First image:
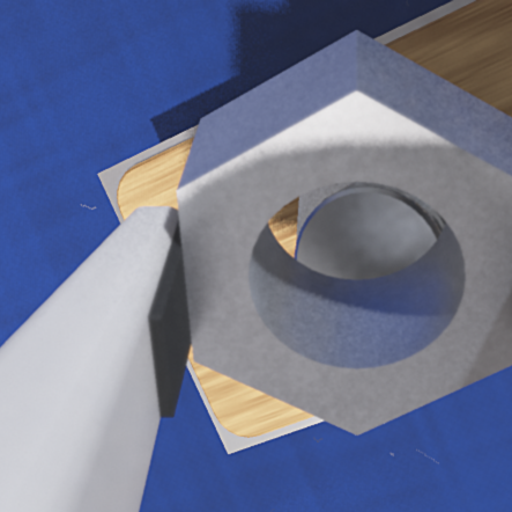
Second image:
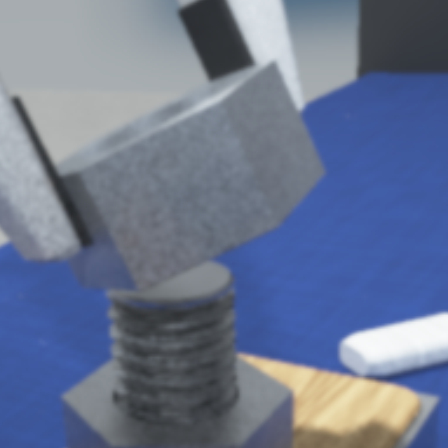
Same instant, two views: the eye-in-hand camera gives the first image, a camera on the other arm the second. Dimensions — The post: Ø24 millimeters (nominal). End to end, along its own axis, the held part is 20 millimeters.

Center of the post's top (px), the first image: (368, 267)
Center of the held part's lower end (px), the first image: (357, 198)
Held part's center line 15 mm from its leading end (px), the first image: (357, 256)
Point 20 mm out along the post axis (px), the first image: (325, 303)
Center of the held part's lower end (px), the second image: (200, 233)
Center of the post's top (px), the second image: (169, 277)
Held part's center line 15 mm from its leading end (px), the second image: (161, 153)
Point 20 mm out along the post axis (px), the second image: (164, 170)
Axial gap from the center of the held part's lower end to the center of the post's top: 11.6 mm
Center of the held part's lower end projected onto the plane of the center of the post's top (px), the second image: (202, 297)
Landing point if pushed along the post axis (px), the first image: (380, 185)
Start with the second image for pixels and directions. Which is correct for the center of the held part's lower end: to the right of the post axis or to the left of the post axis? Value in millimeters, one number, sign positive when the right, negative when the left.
5.6
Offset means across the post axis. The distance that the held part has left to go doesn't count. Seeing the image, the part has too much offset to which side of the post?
The right
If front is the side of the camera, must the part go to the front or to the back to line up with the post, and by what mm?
To the back, 10.7 mm.
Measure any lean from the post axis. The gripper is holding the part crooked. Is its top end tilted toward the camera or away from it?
away
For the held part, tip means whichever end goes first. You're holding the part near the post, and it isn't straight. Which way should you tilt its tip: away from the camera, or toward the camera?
away
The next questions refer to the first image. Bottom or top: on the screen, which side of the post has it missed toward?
top
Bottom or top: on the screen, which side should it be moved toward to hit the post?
bottom
